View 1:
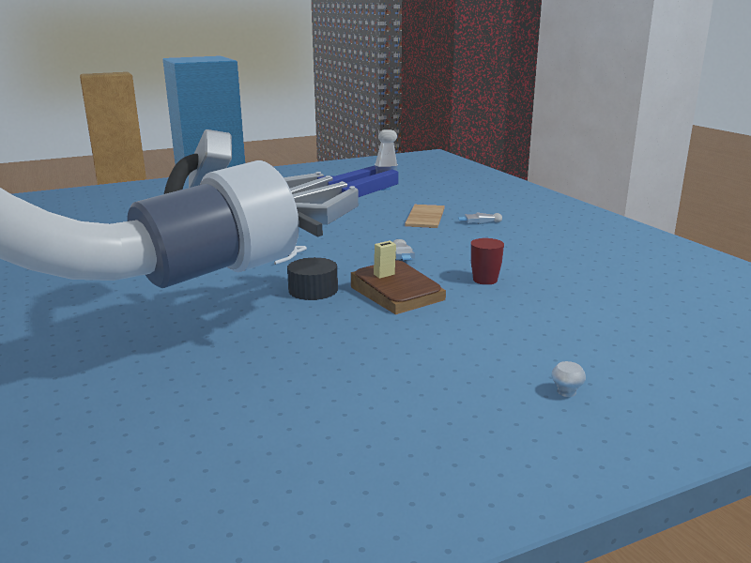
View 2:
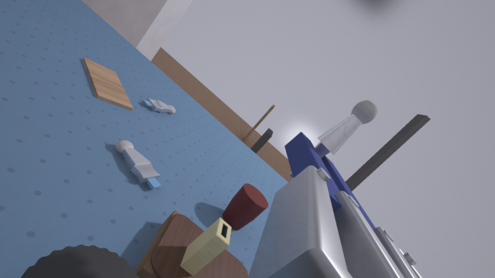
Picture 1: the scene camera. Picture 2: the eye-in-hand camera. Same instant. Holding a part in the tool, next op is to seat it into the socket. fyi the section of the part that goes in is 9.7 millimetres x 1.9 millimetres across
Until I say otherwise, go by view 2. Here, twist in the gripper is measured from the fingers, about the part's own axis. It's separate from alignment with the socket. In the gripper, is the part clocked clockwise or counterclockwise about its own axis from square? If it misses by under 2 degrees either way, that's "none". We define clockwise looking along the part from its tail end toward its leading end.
clockwise
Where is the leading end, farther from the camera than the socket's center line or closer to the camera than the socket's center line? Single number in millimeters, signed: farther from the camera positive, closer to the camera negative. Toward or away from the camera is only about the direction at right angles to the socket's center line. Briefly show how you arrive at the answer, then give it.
View 2: leading end at x=291, y=175, socket at x=224, y=230
View 1: leading end at x=385, y=189, socket at x=385, y=244
Let g be the gap along the axis, d the offset away from view 2's camera, and s the offset downward in view 2
s ≈ 1.1 mm
In view 2 it looks 48.3 mm out along the axis: 0.87 g + 0.49 d = 48.3
In view 1 it looks -3.0 mm across the axis (right is positive): 0.98 d + 0.22 s = -3.0
Solving: g = 57.4 mm, d = -3.3 mm
So: -3.3
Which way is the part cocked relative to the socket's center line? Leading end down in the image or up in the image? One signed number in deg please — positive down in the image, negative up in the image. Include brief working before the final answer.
Leading end at x=291, y=175
50 mm back along its center line: x=361, y=114
If it were straight, that would be at x=361, y=114
The difference has a component of 0.0 px down in the image
At about 1.92 px/mm, that's 0.0 / 1.92 = 0.0 mm
Its tail end leans asin(0.0 / 50) = 0° that way
So: 0
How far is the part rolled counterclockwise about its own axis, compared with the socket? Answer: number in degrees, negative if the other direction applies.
-19
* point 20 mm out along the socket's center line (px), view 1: x=386, y=225
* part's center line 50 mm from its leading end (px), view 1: x=387, y=138
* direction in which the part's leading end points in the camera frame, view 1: [-0.04, 0.90, 0.44]
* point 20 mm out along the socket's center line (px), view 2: x=246, y=211
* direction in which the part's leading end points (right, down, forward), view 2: [-0.71, 0.67, 0.22]
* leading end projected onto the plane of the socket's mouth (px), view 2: x=223, y=233
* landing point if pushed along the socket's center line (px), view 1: x=382, y=244
